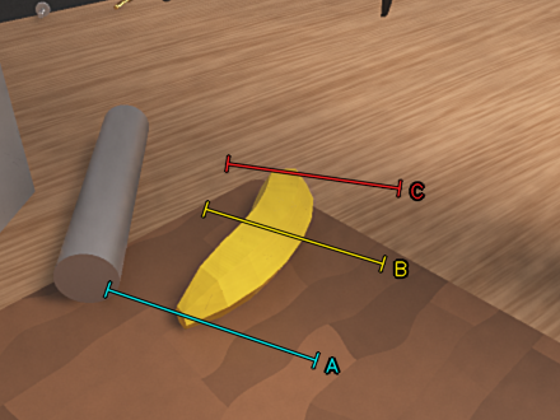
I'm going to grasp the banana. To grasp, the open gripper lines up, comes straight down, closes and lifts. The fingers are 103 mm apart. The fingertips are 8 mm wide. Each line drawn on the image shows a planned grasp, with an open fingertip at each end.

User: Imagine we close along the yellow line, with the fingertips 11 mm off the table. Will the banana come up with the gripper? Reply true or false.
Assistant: true
